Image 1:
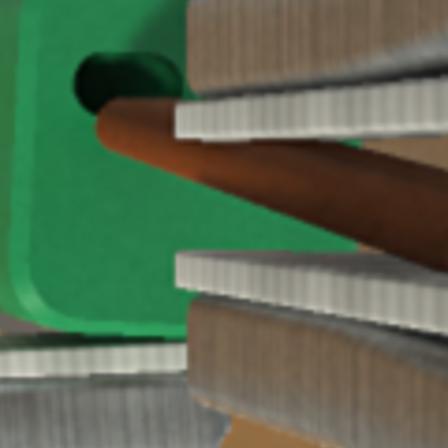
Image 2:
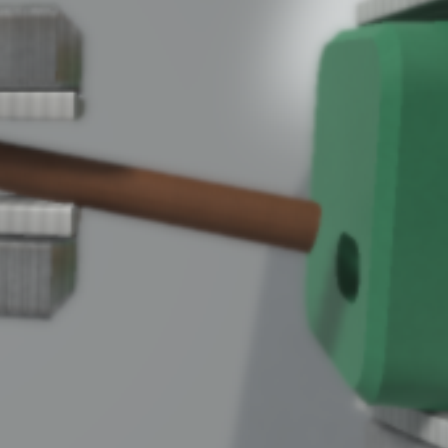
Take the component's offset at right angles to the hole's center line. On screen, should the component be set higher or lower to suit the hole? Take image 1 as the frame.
higher

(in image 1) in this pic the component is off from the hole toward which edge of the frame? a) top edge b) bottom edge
b

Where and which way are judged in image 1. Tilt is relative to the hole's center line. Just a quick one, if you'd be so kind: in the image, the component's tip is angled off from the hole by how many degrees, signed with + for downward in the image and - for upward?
-10°

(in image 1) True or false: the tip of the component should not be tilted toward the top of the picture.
True
